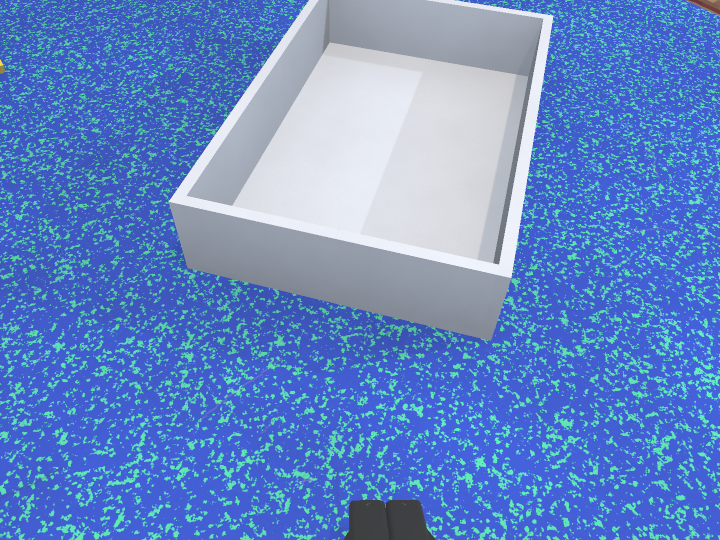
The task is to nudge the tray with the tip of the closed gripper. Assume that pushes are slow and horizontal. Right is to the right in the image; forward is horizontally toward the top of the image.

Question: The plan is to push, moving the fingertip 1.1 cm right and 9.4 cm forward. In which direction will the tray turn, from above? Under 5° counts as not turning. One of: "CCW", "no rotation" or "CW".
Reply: no rotation

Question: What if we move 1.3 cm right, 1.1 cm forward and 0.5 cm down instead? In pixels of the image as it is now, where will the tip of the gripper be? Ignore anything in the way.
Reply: [434, 480]
